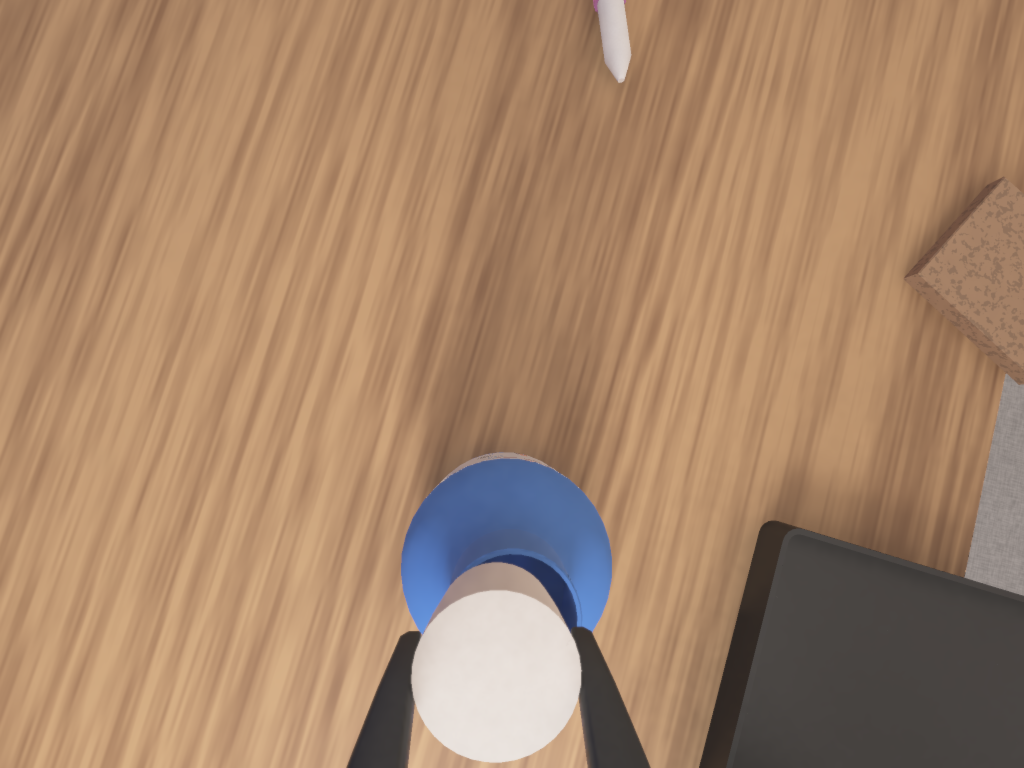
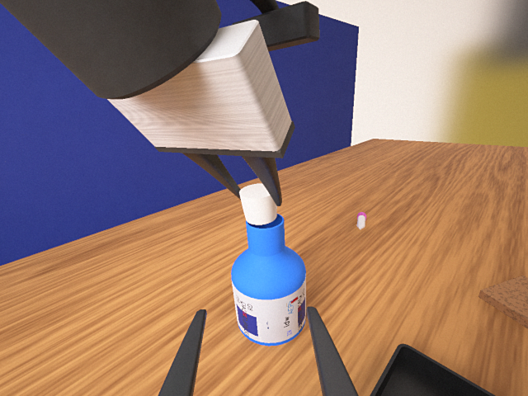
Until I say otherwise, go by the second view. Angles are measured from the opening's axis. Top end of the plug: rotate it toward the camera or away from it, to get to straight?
Away

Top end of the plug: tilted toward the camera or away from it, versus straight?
Toward

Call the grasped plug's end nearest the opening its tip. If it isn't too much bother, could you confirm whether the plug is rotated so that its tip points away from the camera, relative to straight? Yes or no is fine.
Yes

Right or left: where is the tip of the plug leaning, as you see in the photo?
right

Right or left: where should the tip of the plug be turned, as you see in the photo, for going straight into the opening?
left

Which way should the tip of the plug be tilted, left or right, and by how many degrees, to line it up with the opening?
Left, 2 degrees

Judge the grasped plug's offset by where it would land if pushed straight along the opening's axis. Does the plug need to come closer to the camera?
Yes.

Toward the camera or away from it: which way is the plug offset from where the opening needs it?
Away

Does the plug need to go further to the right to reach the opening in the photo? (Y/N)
Y

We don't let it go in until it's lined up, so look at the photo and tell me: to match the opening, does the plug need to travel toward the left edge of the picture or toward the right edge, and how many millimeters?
Toward the right edge, 3.2 mm

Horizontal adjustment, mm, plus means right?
3.2 mm
